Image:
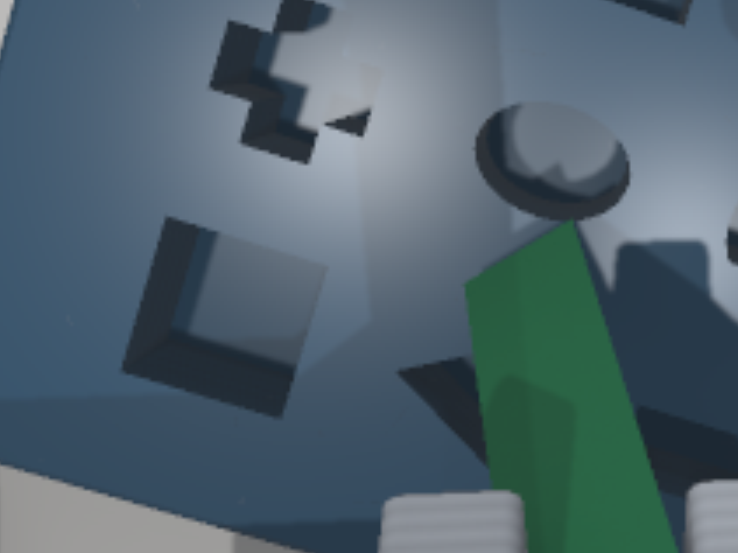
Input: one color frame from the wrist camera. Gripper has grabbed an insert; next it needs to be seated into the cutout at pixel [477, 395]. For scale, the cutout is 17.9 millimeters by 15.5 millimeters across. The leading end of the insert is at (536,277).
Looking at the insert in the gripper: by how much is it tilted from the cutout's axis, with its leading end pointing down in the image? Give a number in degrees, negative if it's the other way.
-19
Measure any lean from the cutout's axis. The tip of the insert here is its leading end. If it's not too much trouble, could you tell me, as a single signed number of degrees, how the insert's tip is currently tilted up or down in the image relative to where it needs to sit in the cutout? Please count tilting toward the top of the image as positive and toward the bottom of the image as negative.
+19°
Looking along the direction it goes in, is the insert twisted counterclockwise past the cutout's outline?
Yes.
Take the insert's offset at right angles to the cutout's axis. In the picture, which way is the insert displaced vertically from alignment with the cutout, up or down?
Up
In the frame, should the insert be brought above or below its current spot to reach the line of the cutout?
Below
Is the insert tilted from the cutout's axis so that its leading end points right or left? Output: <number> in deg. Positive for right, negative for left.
-9
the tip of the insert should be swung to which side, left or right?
right
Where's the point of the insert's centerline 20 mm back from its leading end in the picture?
(560,374)
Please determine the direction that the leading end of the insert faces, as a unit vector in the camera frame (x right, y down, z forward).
[-0.21, -0.42, 0.88]
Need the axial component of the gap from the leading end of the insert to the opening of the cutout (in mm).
5.5
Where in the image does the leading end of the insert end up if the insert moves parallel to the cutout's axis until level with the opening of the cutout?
(538,268)
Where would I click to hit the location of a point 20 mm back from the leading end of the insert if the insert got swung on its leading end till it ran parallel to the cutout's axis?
(527,315)
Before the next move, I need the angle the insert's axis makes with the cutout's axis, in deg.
21
